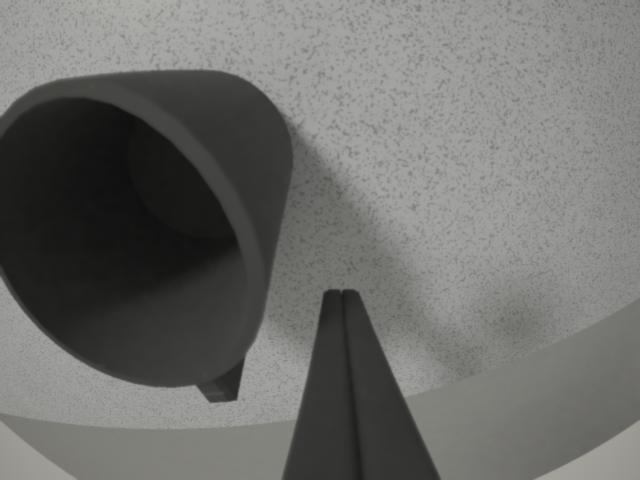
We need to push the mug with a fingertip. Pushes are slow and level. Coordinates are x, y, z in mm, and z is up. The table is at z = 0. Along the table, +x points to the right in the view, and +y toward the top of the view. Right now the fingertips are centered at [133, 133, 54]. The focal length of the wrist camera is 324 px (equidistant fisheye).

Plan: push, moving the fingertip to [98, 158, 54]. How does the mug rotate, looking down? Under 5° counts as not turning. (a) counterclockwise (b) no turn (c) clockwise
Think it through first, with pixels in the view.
The push goes from [340, 293] to [227, 229].
In the view, it goes mostly left.
The center of mass is at [176, 204]. Projected to the push's height, it's at [159, 222].
The push's line passes above the center of mass.
Pushing left, above the center of mass, turns it counterclockwise.
Answer: a
